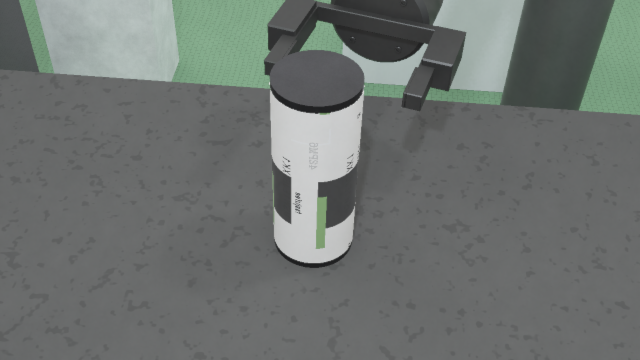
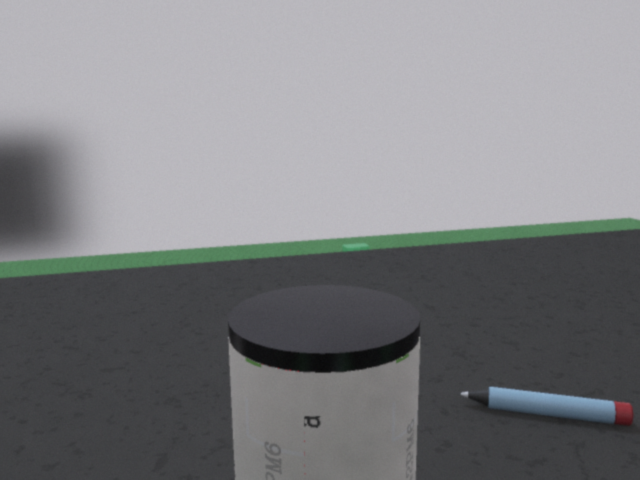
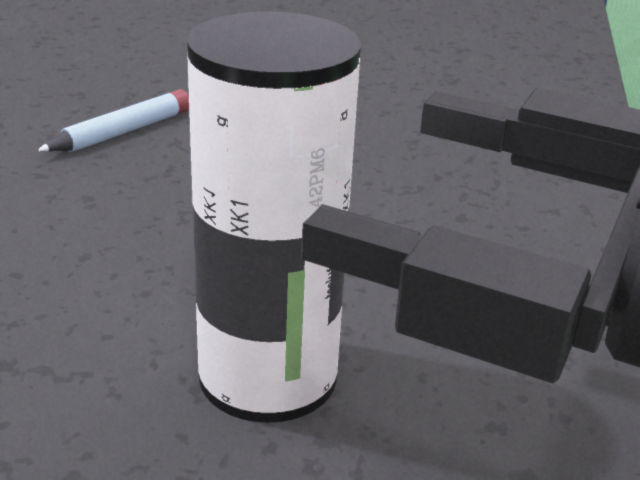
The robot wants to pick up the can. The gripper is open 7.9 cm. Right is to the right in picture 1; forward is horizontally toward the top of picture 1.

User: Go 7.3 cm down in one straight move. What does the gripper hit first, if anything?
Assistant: The table
